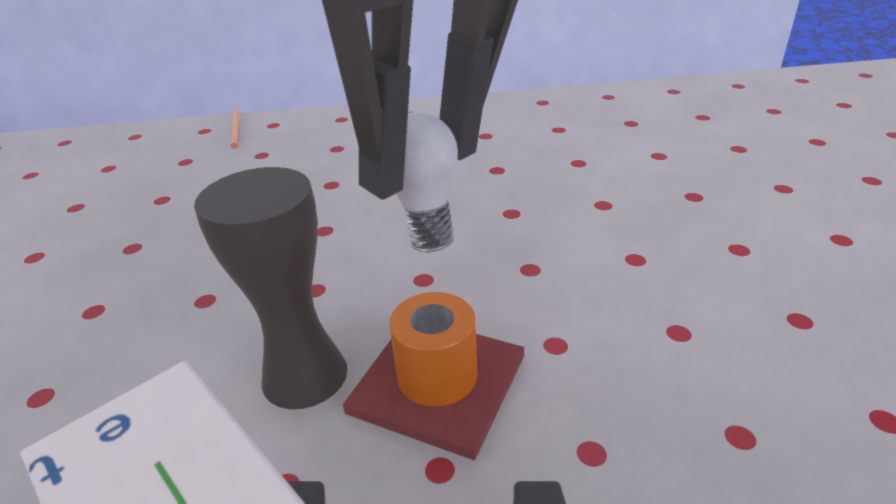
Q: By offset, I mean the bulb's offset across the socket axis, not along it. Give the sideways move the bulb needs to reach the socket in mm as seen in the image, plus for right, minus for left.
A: -2.3 mm

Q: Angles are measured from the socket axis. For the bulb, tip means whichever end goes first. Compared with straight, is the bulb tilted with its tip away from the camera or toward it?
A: It's tilted with its tip toward the camera.

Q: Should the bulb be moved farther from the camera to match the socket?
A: No

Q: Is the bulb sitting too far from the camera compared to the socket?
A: Yes

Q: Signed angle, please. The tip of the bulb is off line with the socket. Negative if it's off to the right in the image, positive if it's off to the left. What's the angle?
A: -4°

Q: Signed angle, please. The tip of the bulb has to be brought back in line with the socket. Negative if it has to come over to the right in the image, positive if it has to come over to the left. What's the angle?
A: 4°
